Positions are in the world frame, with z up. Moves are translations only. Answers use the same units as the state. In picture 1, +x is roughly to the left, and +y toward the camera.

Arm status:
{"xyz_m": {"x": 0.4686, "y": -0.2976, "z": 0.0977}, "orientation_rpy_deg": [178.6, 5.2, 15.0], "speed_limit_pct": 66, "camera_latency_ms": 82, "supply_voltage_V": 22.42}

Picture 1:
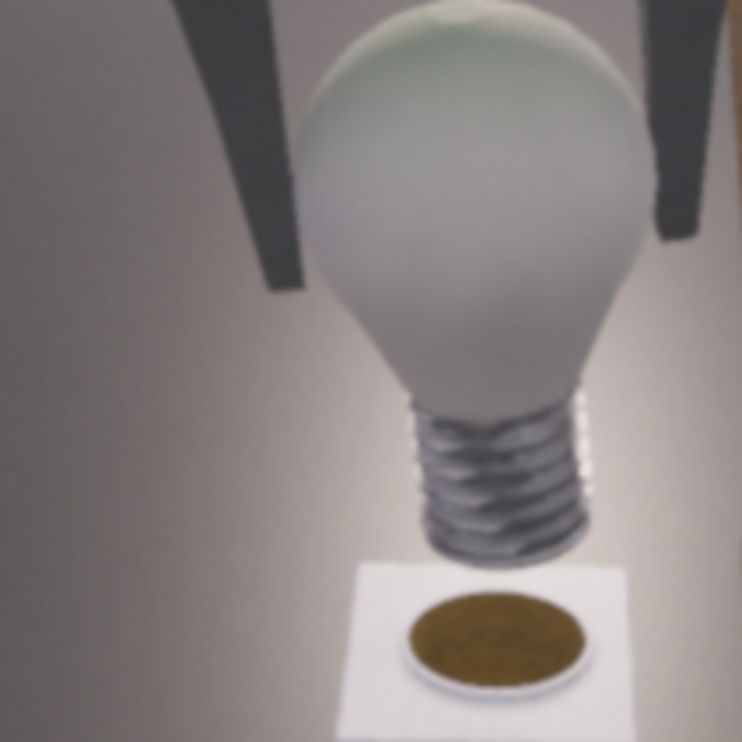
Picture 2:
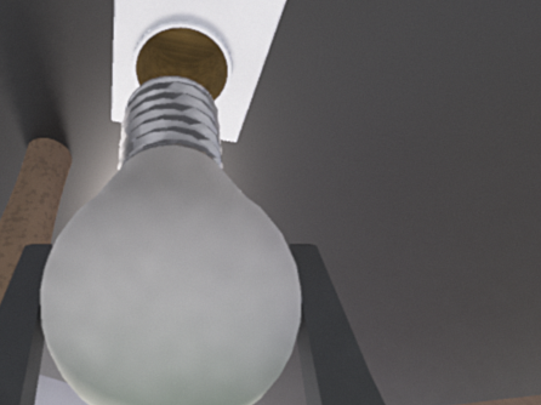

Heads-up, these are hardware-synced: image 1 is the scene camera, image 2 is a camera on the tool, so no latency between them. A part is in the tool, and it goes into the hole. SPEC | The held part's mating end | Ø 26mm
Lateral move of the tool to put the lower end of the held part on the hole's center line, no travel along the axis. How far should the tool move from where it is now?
{"x": 0.0014, "y": 0.0003, "z": 0.0000}
